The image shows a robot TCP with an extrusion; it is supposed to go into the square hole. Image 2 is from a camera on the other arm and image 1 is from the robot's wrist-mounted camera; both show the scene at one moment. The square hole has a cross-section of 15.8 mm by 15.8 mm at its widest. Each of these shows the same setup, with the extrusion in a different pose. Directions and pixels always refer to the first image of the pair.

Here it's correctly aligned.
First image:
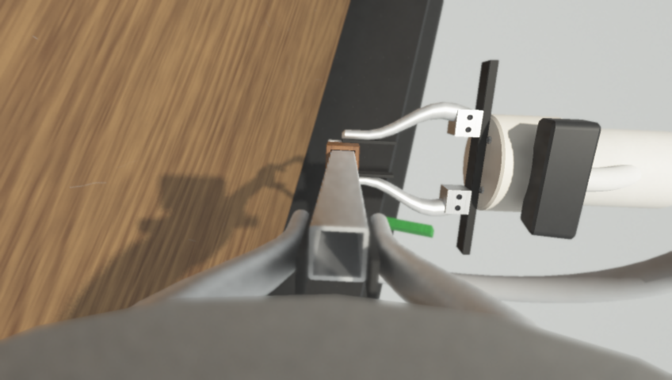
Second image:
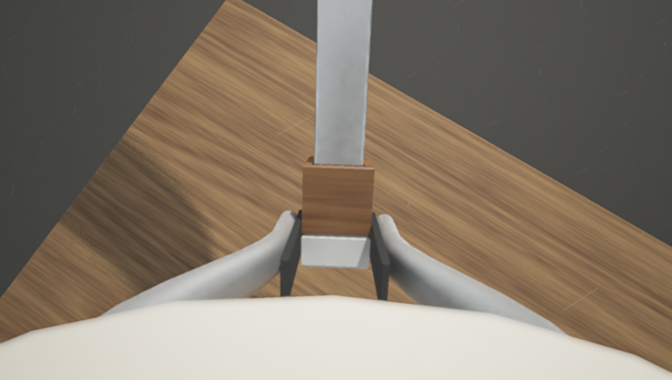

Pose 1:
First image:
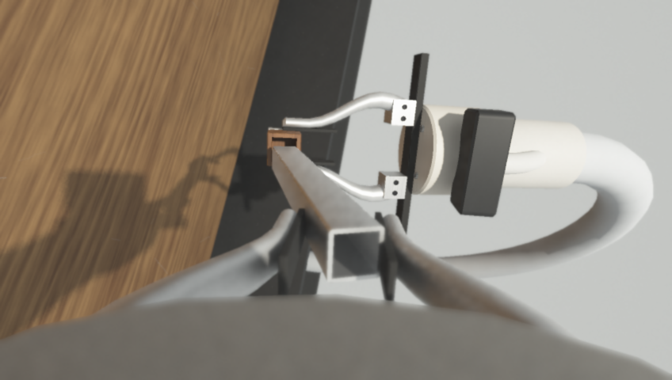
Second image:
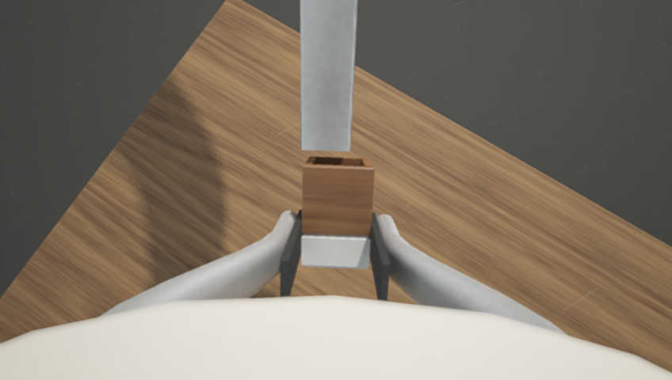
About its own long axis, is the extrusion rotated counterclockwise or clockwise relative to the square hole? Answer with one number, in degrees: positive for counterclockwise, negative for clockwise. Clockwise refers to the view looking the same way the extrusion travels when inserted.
1.3
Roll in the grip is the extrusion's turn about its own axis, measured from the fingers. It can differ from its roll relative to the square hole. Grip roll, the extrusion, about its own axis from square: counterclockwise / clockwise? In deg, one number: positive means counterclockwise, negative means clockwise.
-0.1
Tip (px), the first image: (284, 158)
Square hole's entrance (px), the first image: (284, 150)
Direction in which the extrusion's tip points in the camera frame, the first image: [-0.27, -0.27, 0.92]
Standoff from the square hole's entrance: 5.1 mm

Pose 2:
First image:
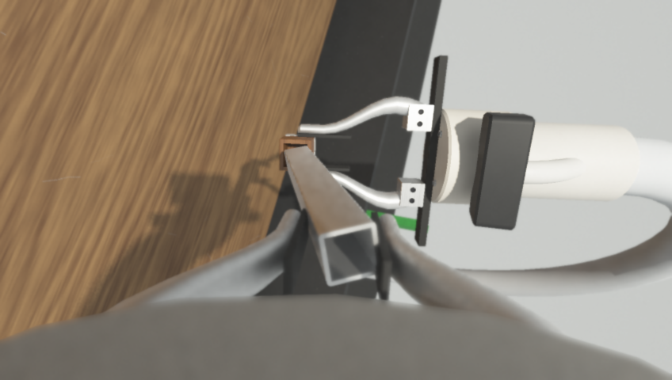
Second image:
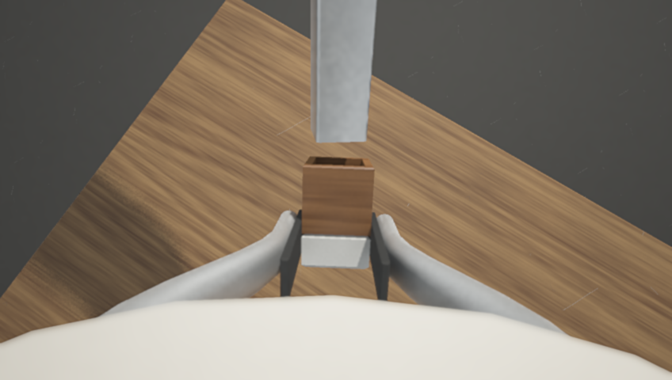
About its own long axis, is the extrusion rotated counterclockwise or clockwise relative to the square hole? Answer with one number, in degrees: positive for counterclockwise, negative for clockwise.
11.4
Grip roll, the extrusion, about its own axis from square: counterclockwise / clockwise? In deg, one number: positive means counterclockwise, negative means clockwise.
11.4
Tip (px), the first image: (297, 159)
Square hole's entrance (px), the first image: (295, 155)
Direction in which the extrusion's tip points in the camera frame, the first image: [-0.20, -0.26, 0.94]
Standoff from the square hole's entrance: 8.9 mm

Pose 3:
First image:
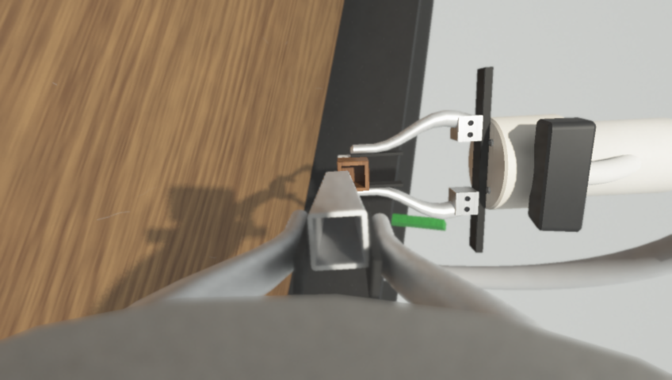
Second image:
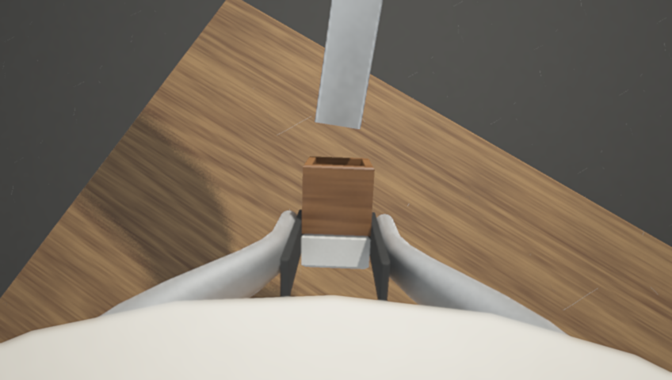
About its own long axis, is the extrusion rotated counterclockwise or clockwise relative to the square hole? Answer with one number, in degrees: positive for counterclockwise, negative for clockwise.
0.9
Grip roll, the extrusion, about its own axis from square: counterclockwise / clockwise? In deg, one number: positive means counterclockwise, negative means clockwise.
6.3
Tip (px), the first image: (337, 182)
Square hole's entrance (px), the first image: (353, 177)
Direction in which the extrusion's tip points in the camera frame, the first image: [0.00, -0.13, 0.99]
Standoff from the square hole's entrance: 11.3 mm

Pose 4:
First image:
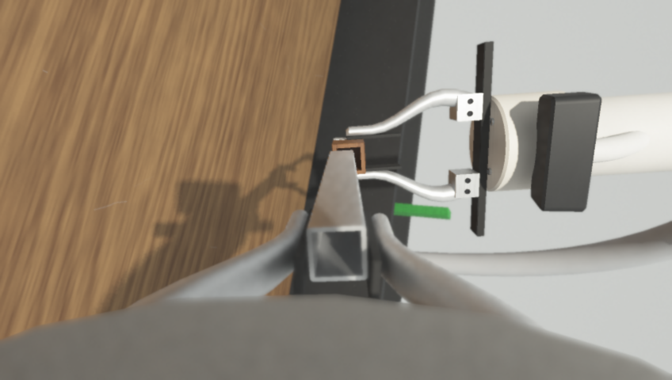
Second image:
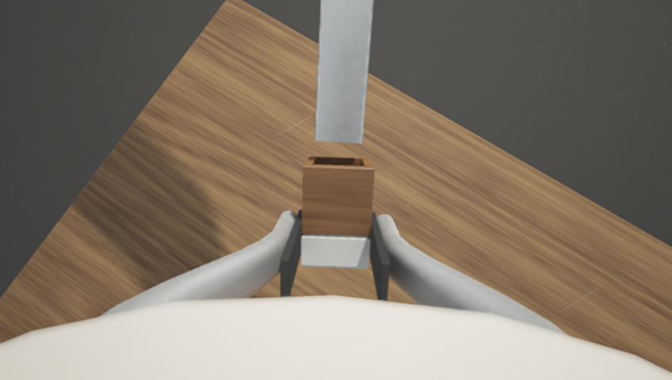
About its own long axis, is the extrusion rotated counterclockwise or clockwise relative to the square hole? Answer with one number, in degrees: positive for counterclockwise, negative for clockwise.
-1.0
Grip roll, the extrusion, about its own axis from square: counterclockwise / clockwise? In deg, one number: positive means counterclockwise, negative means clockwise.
5.4
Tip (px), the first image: (342, 162)
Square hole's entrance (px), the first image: (349, 159)
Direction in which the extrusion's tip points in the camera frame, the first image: [0.03, -0.25, 0.97]
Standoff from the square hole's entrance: 6.5 mm

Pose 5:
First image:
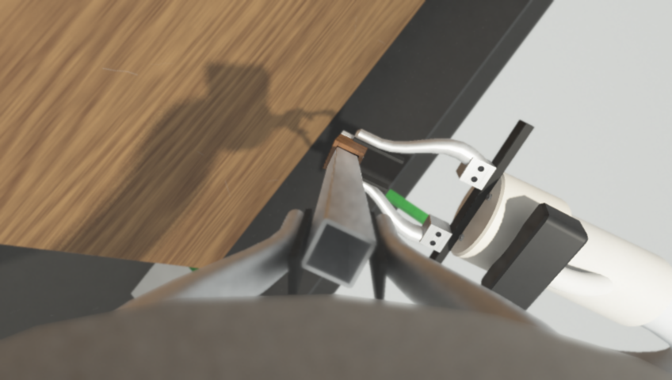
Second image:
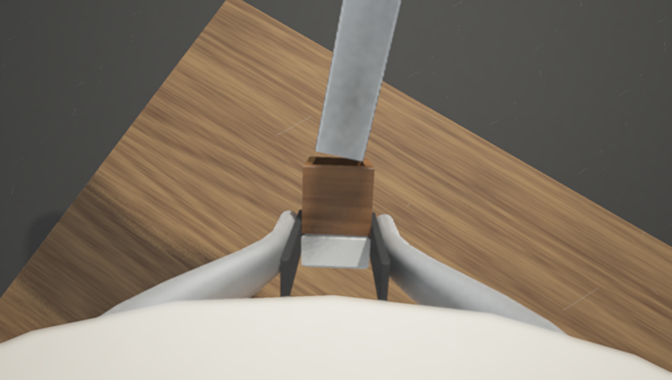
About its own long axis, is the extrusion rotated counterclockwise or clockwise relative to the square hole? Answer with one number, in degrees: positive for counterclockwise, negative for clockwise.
-1.9
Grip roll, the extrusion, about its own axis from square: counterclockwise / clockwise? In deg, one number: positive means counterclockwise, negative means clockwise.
-23.6
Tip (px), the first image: (342, 162)
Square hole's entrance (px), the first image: (343, 161)
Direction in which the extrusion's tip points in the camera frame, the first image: [0.03, -0.25, 0.97]
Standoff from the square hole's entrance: 3.5 mm
